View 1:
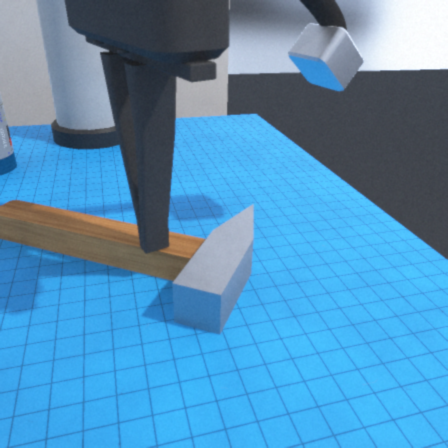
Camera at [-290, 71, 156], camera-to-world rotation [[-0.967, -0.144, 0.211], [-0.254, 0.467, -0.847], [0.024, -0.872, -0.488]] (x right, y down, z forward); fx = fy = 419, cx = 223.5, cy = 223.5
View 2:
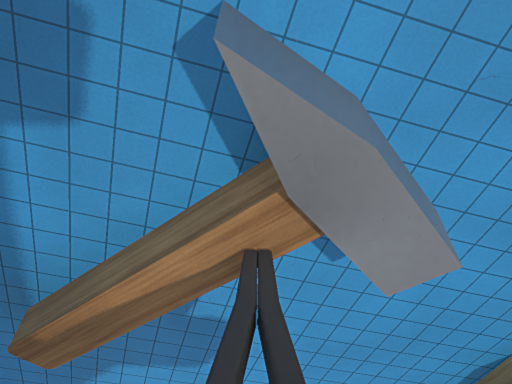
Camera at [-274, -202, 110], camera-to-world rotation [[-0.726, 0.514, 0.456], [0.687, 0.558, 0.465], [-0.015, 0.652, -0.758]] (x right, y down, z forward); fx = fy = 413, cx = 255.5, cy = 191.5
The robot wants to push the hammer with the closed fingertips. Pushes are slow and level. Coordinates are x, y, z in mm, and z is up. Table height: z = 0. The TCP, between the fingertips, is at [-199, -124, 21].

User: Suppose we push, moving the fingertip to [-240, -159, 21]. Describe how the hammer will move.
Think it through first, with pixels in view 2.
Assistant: The push goes from [257, 264] to [280, 129].
In view 2, it goes mostly up.
The center of mass is at [329, 192]. Projected to the push's height, it's at [332, 209].
The push's line passes left of the center of mass.
Pushing up, left of the center of mass, turns it clockwise.
Answer: It slides, and turns clockwise by about 10° (seen from above).

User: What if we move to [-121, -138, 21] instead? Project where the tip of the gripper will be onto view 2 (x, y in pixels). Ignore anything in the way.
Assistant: [94, 331]
